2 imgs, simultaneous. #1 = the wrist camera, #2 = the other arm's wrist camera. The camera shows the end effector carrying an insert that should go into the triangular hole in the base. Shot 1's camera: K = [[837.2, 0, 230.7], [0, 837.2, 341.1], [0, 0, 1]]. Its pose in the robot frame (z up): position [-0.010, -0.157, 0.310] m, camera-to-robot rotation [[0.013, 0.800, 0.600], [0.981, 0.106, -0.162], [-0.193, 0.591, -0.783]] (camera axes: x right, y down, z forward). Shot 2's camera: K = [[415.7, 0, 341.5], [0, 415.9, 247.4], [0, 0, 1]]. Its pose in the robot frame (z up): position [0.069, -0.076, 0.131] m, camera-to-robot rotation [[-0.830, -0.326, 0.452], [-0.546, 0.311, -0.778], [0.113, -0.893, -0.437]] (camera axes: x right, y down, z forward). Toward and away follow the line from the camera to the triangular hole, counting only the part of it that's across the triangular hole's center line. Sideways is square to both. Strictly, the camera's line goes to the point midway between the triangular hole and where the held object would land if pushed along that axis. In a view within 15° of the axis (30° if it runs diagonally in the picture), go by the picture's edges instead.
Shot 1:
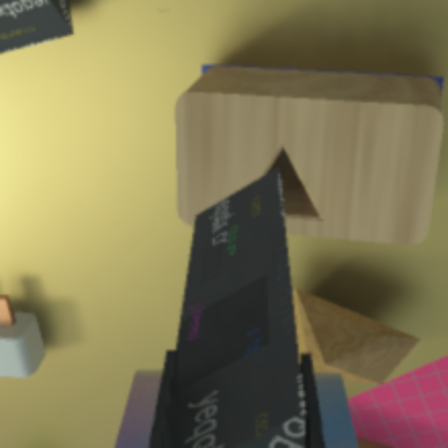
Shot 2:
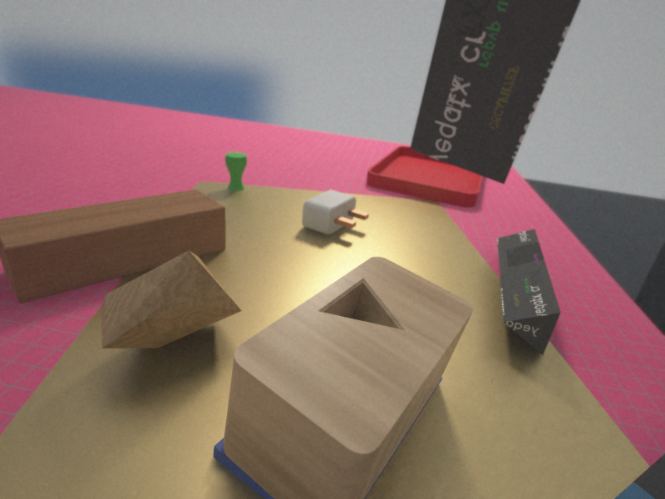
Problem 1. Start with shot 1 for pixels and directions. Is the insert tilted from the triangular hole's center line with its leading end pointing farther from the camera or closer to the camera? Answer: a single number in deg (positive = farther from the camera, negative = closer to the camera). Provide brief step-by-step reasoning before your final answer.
Leading end at (251, 214)
50 mm back along its center line: (252, 294)
If it were straight, that would be at (213, 293)
The difference has a component of 13.3 px closer to the camera
At about 3.91 px/mm, that's 13.3 / 3.91 = 3.4 mm
Its rear end leans asin(3.4 / 50) = 4° that way, so its leading end points farther from the camera
So: 4
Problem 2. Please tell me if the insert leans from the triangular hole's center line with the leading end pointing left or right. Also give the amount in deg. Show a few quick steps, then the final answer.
Leading end at (251, 214)
50 mm back along its center line: (252, 294)
If it were straight, that would be at (213, 293)
The difference has a component of 36.2 px right
At about 4.45 px/mm, that's 36.2 / 4.45 = 8.1 mm
Its rear end leans asin(8.1 / 50) = 9° that way, so its leading end points left
So: left, 9°
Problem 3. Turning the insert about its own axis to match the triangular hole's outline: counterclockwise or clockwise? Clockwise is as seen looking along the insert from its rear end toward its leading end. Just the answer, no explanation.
counterclockwise
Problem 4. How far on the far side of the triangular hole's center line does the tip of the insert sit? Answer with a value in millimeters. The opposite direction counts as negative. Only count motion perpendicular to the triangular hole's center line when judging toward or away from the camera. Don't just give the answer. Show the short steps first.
Shot 1: leading end at (251, 214), triangular hole at (281, 193)
Shot 2: leading end at (464, 156), triangular hole at (362, 304)
Let g be the gap along the axis, d the offset away from shot 1's camera, and s the offset to the right in shot 1
s ≈ -5.7 mm
In shot 1 it looks 8.4 mm out along the axis: 0.36 g + 0.93 d + 0.03 s = 8.4
In shot 2 it looks 47.6 mm out along the axis: 0.81 g + 0.4 d - 0.44 s = 47.6
Solving: g = 63.2 mm, d = -15.2 mm
So: -15.2
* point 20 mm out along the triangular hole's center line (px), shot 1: (272, 213)
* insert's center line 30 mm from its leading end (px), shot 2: (503, 39)
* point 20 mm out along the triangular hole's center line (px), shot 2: (376, 259)
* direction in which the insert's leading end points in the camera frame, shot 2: [-0.12, 0.77, 0.62]
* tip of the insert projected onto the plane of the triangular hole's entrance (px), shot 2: (400, 327)
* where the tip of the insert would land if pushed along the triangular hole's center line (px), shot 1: (283, 147)
